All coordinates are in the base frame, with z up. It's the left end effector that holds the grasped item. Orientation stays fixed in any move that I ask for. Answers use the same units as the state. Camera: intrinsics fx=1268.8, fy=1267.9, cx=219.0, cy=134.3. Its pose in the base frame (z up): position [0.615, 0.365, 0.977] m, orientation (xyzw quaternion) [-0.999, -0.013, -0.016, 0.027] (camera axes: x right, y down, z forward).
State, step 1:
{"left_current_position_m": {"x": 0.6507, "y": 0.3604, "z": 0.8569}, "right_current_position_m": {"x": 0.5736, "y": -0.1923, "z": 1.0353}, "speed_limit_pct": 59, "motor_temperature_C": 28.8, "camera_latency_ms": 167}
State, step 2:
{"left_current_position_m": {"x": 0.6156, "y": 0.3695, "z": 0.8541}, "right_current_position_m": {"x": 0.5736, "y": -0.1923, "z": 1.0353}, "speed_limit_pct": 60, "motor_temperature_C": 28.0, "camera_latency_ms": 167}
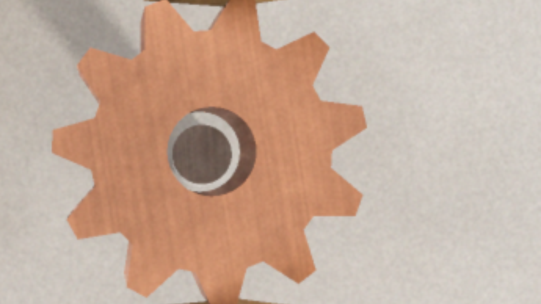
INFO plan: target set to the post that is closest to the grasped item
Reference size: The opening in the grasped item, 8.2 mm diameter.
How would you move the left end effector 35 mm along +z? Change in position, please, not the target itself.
{"x": 0.0000, "y": 0.0000, "z": 0.0350}
